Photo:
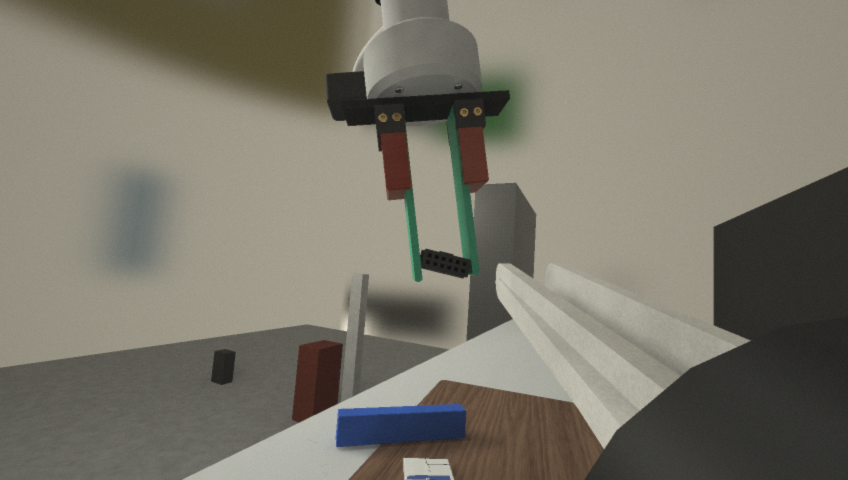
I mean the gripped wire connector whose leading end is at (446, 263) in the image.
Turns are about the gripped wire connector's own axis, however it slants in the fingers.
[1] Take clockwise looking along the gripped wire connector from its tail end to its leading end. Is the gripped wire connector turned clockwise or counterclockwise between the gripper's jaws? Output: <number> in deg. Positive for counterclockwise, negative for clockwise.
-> +20

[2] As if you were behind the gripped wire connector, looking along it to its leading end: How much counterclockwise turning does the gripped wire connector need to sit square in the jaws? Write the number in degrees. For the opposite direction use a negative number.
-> -20

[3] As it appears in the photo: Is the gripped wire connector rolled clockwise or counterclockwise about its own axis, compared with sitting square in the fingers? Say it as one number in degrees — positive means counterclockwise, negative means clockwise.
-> -20

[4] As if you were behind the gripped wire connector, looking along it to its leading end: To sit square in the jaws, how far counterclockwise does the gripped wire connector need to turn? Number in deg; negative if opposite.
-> -20
